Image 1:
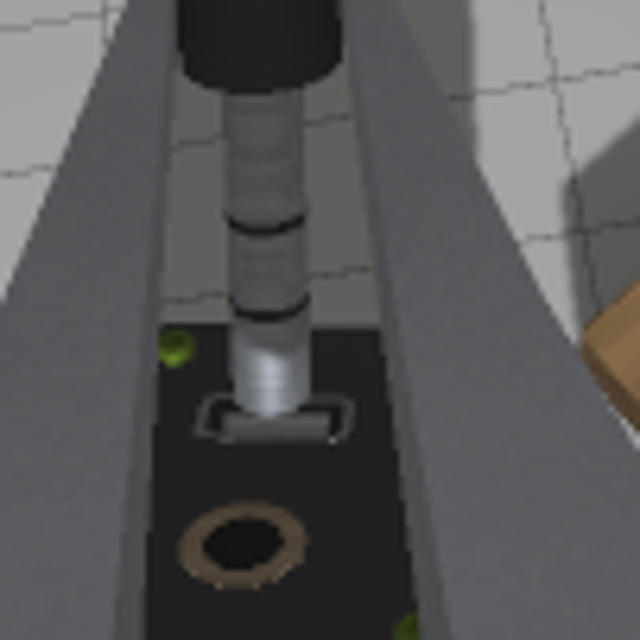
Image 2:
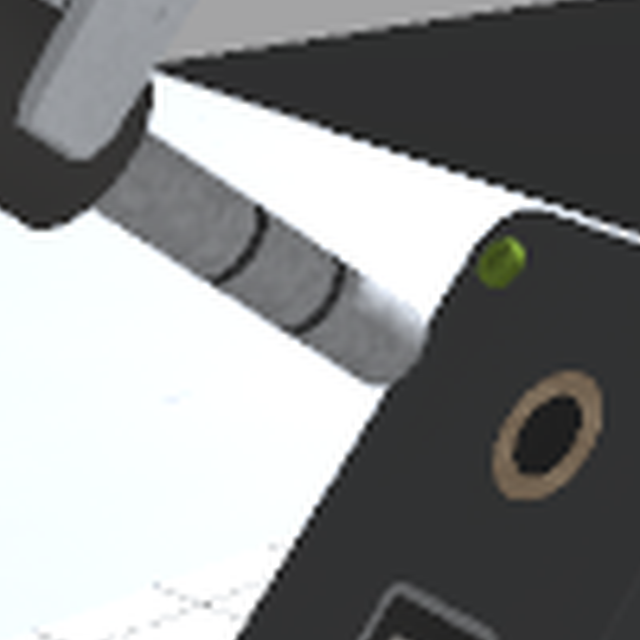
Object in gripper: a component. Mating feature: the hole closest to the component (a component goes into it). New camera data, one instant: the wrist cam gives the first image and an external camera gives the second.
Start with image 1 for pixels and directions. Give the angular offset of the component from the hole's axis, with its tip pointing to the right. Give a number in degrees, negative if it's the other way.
0

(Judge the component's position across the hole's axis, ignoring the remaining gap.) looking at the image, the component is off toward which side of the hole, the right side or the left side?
the right side

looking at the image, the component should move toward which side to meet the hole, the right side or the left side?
the left side

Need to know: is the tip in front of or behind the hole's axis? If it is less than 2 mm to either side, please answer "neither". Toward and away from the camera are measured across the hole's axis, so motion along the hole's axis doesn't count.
neither
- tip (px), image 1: (273, 401)
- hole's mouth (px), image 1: (243, 543)
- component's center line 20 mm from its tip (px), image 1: (265, 176)
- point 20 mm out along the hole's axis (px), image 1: (234, 327)
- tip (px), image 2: (401, 353)
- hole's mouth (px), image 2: (547, 435)
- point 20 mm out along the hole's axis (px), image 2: (357, 309)
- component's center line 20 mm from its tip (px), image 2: (196, 219)
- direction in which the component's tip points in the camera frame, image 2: [0.58, 0.53, 0.62]
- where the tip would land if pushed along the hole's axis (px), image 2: (522, 433)
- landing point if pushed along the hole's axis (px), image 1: (277, 540)

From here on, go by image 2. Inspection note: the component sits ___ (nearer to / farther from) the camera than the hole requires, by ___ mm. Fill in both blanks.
Farther from, 2.7 mm
